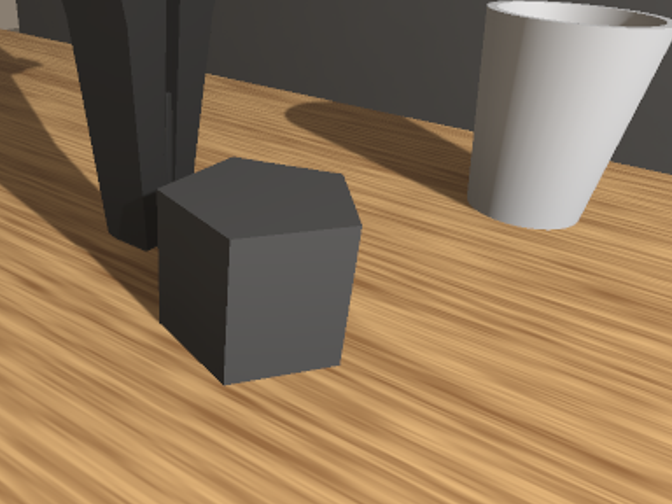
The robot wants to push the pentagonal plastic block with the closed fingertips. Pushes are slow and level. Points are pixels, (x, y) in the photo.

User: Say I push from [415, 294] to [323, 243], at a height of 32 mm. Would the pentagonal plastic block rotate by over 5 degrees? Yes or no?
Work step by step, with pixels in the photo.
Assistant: In the photo, it goes mostly left.
The center of mass is at [259, 264]. Projected to the push's height, it's at [262, 224].
The push's line passes above the center of mass.
Pushing left, above the center of mass, turns it counterclockwise.
Answer: Yes
